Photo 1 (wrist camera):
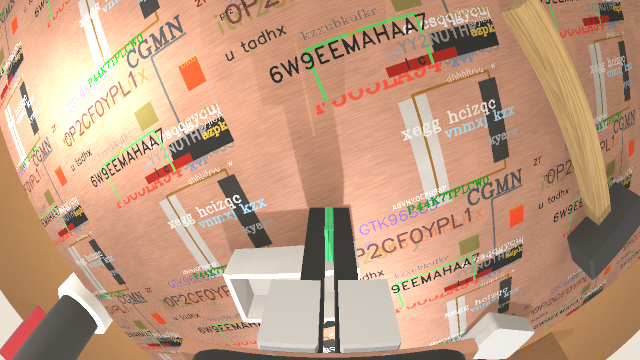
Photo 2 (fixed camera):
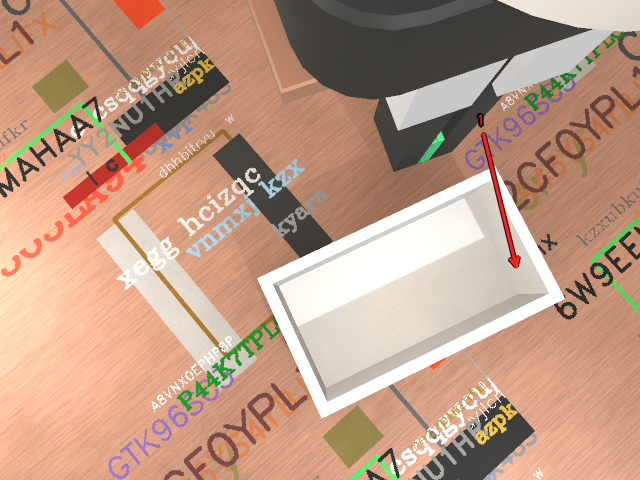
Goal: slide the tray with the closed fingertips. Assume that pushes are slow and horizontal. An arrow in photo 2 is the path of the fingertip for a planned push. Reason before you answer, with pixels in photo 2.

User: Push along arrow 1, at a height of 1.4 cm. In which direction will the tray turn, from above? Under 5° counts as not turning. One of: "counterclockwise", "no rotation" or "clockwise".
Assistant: Center of mass: (401, 289)
Path: (483, 134) to (516, 266)
Looking along the push, its line passes 4.4 cm left of the center of mass.
Pushing on the left turns it clockwise.
Answer: clockwise
